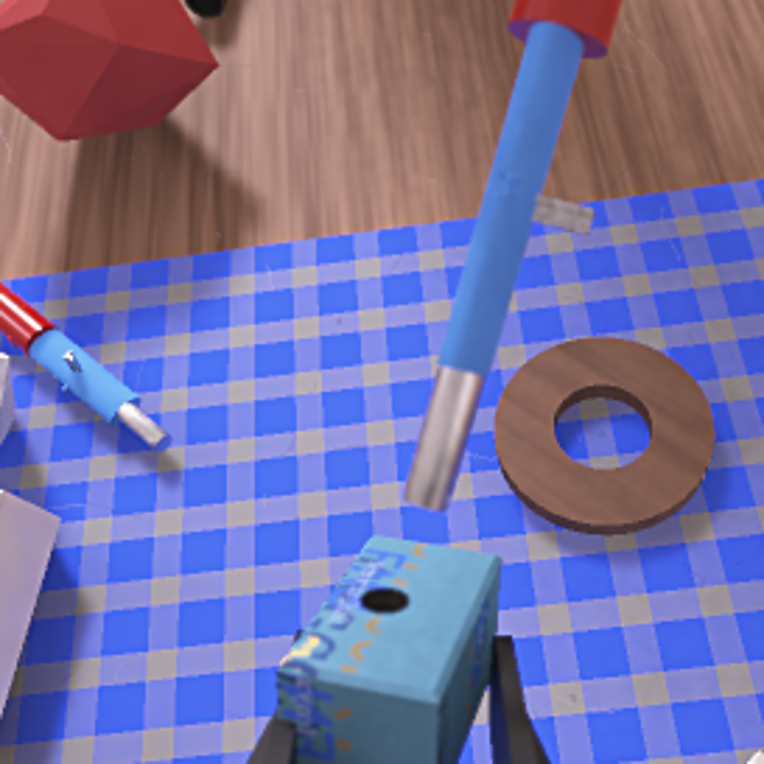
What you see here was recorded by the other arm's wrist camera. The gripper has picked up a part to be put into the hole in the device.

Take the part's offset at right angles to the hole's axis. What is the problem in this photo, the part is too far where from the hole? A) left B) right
B
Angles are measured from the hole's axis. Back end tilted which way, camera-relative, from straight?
Away from the camera.
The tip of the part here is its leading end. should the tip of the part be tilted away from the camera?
yes
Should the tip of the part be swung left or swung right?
It should be swung right.
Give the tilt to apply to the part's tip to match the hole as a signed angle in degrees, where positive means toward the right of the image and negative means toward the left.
+14°
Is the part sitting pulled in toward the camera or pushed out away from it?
Pulled in toward the camera, 3.6 mm.
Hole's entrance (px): x=384, y=600
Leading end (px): x=424, y=504
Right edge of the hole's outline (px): x=410, y=601
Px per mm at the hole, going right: 9.2
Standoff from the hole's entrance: 13.5 mm
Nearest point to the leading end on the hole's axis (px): x=386, y=488
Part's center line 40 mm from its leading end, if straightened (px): x=438, y=83
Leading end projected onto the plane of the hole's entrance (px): x=421, y=619
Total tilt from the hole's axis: 21°
